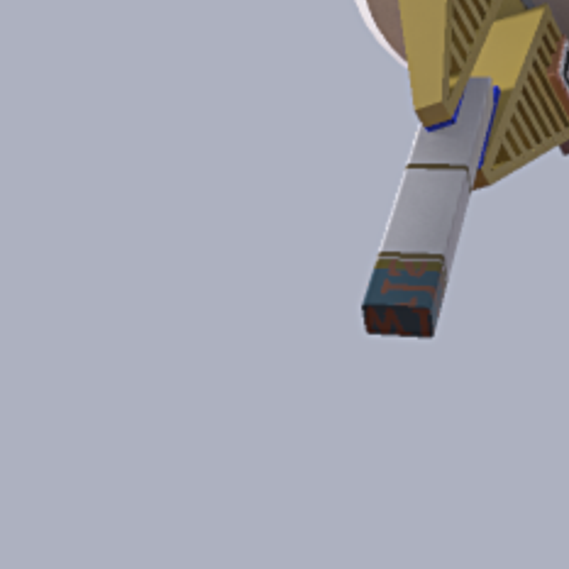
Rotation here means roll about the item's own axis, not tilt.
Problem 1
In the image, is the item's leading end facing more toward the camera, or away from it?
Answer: Toward
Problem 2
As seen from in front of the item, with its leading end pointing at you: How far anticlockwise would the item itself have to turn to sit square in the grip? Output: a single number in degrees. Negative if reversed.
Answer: 21
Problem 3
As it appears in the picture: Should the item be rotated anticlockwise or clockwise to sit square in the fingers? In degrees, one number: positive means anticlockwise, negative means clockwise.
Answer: 21
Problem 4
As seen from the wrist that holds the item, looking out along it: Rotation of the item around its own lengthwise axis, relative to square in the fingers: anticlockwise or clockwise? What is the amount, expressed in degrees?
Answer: Anticlockwise, 21°
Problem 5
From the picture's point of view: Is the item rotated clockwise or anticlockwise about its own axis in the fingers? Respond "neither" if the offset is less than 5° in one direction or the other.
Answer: Clockwise
